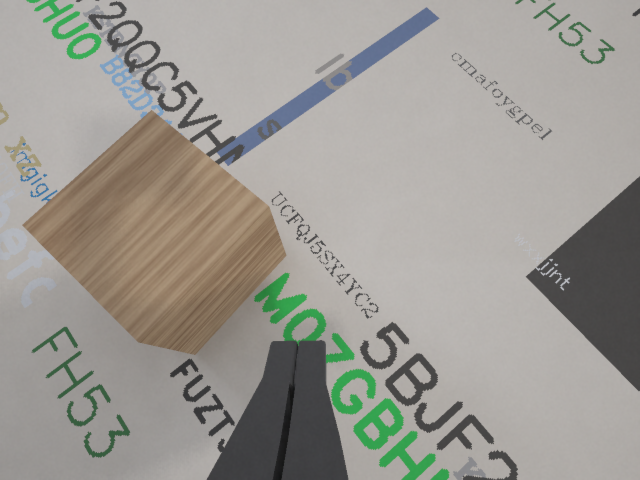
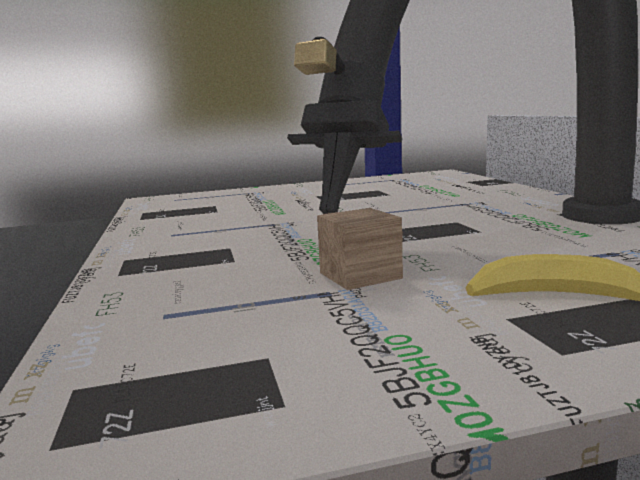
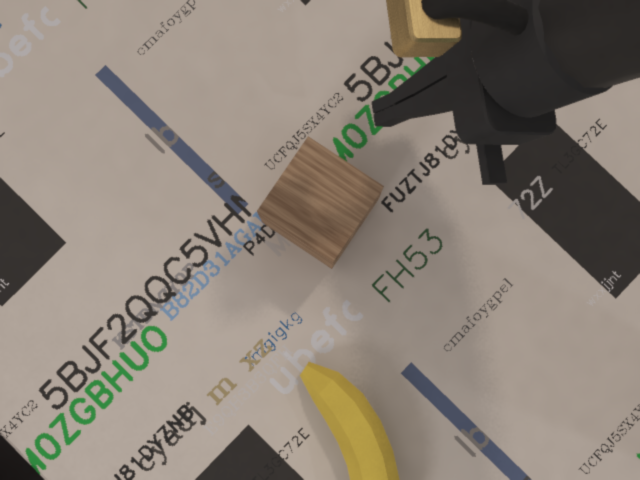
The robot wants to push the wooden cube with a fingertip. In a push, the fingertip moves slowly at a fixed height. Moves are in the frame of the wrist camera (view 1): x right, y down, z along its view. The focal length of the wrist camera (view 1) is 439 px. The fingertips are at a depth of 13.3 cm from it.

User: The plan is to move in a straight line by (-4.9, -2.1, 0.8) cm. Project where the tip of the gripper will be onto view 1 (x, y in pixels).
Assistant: (148, 286)

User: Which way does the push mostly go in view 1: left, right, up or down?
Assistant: left

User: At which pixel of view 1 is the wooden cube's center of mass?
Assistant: (175, 242)

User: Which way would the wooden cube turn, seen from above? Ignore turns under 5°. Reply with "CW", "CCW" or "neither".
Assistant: CW
